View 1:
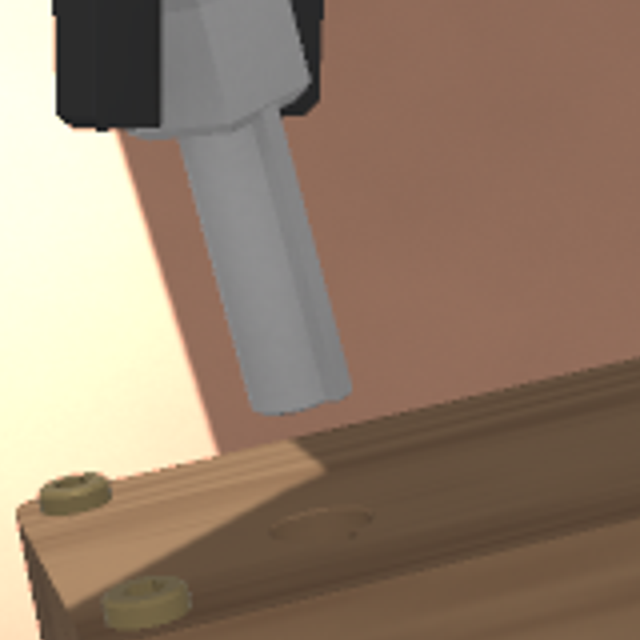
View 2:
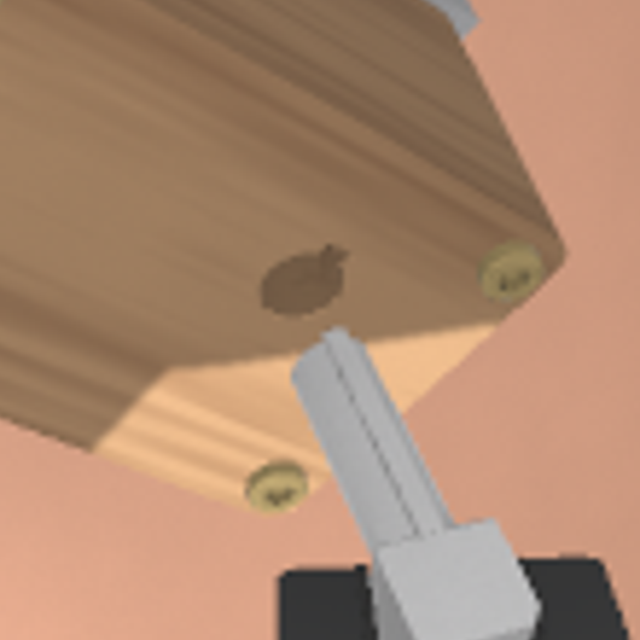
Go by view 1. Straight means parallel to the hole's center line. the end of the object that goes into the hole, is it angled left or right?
right
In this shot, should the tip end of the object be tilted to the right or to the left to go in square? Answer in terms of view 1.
It should be tilted to the left.
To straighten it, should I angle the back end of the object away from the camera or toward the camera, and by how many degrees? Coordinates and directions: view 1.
Away from the camera, 4.3 degrees
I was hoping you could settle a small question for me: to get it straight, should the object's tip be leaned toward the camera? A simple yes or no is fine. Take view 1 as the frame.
Yes
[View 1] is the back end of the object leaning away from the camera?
no
